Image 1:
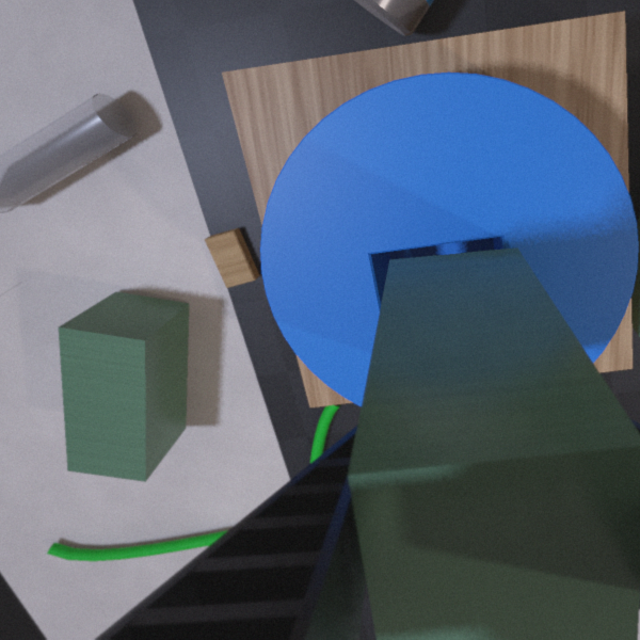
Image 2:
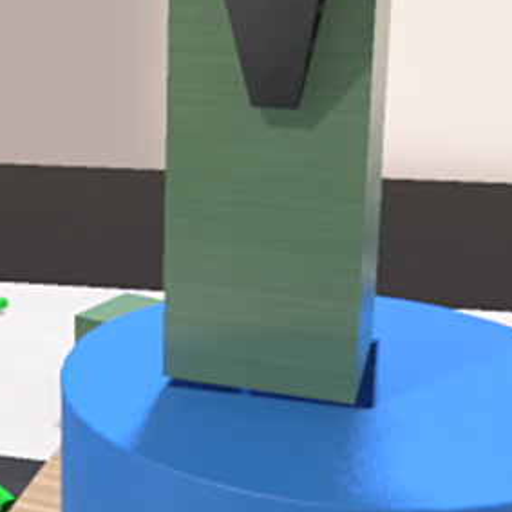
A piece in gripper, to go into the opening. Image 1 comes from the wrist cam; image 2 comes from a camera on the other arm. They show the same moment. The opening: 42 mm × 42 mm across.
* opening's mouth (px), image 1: (445, 305)
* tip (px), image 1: (458, 312)
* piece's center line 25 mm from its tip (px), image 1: (465, 353)
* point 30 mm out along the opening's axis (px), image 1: (446, 356)
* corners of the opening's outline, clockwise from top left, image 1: (370, 254), (502, 237), (514, 353), (392, 368)
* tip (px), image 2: (273, 353)
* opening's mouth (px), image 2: (280, 361)
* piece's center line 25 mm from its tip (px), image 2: (277, 246)
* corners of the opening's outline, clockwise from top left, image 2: (206, 323), (378, 339), (371, 408), (169, 385)
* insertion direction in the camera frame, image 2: [-0.01, 0.99, 0.15]
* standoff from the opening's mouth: 3 mm
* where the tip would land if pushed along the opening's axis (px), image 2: (272, 367)
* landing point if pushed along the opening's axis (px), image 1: (458, 307)

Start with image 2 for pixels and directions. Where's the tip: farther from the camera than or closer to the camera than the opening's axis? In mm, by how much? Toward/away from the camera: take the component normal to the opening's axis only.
4 mm closer

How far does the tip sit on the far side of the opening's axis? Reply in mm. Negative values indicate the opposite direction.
-4

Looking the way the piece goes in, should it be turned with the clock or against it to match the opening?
Against it

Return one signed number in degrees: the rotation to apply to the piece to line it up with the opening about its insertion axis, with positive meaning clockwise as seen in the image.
-3

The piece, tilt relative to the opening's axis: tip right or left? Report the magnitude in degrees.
0 degrees

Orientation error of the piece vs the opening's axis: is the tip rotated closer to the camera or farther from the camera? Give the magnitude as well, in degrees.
2 degrees farther
